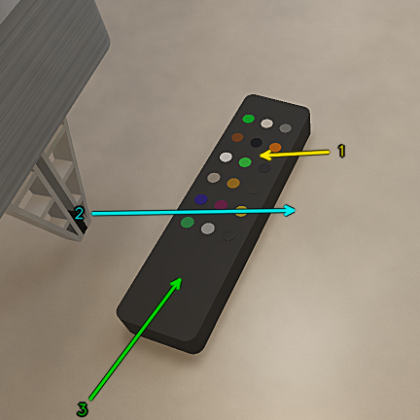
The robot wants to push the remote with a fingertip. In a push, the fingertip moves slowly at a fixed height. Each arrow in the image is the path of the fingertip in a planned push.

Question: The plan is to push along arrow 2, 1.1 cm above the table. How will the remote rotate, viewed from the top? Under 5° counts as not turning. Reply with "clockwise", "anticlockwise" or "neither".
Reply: anticlockwise
